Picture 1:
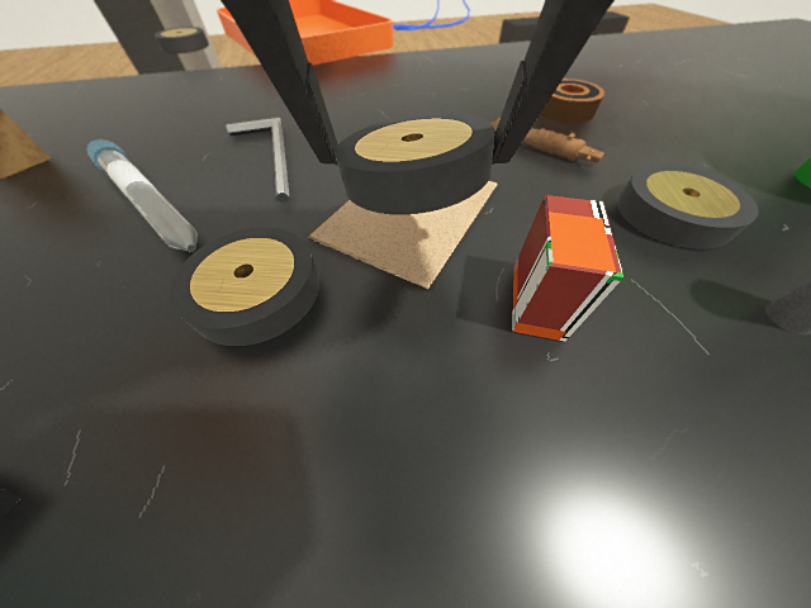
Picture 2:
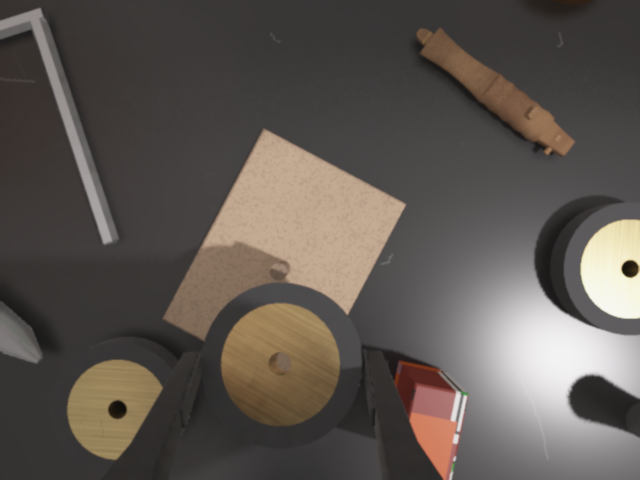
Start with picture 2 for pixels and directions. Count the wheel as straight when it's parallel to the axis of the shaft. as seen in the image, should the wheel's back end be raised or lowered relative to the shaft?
it should be lowered.

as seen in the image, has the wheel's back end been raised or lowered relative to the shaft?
it's been raised.

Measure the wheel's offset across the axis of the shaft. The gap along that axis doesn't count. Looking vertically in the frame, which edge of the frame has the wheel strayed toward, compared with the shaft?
The bottom edge

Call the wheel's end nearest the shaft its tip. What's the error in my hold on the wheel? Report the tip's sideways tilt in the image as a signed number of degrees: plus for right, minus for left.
7°

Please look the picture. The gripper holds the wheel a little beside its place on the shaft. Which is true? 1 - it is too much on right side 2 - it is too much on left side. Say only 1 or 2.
1
